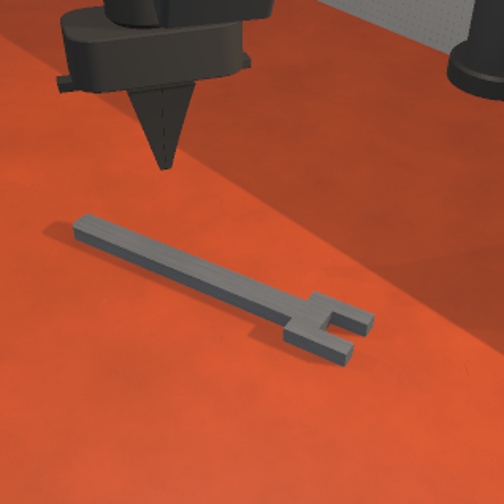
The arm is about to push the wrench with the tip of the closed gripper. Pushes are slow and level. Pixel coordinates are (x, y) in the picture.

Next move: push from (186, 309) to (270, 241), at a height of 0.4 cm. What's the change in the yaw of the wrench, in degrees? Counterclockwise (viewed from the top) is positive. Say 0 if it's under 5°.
-35
